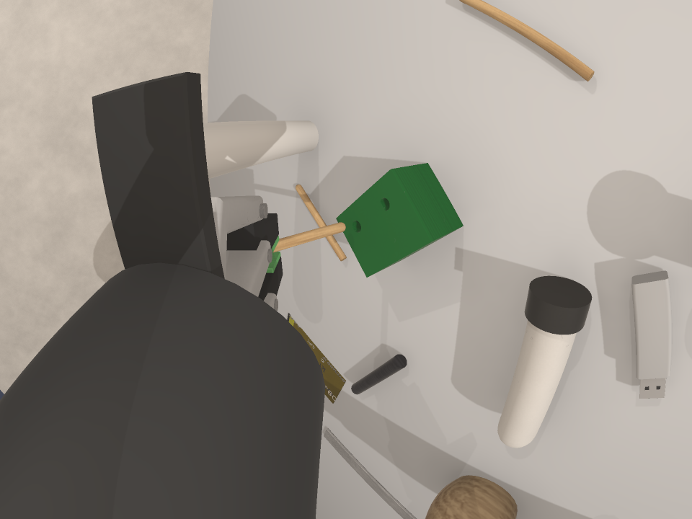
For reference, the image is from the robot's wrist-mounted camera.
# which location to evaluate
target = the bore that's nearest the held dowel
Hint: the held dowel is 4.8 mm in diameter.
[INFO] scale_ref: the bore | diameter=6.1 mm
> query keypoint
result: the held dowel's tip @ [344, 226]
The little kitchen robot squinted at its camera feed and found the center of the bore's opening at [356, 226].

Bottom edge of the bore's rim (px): [358, 232]
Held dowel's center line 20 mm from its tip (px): [310, 235]
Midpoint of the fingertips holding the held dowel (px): [265, 245]
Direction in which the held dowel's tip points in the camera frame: [0.73, -0.27, 0.63]
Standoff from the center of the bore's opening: 3.9 mm
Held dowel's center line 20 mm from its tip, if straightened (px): [311, 237]
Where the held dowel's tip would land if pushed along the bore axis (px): [350, 224]

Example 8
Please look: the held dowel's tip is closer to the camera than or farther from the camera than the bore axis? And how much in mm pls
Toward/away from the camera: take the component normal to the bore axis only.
3.8 mm farther

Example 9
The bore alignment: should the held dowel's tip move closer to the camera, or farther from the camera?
Closer

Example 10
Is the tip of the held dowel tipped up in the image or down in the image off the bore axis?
Down
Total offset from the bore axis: 4.3 mm
